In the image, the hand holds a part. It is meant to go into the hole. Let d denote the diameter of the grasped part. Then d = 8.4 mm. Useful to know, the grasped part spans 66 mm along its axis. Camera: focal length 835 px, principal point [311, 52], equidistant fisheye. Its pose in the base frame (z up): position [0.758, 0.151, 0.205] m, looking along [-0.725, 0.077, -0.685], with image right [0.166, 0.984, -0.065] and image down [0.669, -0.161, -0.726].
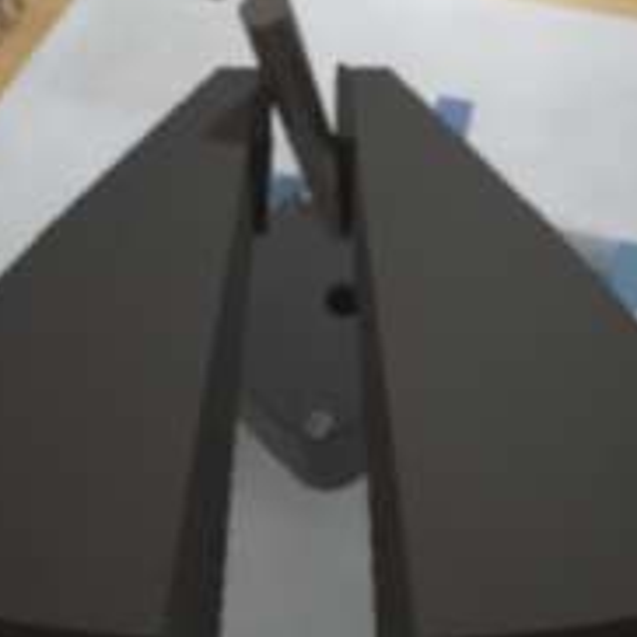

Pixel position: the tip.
[341, 224]
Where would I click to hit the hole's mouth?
[343, 300]
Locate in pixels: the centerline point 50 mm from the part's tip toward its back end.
[288, 74]
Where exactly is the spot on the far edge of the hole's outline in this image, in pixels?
[342, 283]
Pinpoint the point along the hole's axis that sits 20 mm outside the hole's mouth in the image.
[340, 253]
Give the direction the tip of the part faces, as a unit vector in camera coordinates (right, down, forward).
[0.21, 0.66, 0.72]
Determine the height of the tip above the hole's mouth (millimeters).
19.0 mm
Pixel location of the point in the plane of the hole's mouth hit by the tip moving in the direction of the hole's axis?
[344, 270]
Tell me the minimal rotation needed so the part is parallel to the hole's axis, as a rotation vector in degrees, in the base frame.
[-9, -3, 0]
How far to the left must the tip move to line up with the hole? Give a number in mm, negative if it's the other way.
0.6
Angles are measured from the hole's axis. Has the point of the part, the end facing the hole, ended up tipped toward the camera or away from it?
Away from it
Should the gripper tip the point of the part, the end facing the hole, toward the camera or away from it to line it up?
Toward the camera
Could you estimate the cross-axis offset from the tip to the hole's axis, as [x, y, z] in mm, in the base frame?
[7.8, -1.6, 0.0]
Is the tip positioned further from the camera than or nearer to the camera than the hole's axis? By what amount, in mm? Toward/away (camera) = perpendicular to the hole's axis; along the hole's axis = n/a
Further, 8.0 mm
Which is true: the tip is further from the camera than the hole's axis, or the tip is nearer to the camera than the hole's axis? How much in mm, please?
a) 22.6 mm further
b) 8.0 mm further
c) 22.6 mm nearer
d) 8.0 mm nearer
b
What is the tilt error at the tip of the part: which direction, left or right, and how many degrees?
Right, 8°
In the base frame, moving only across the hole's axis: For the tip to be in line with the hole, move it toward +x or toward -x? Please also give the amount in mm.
+x, 7.8 mm
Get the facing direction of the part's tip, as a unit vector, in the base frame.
[-0.05, 0.15, -0.99]
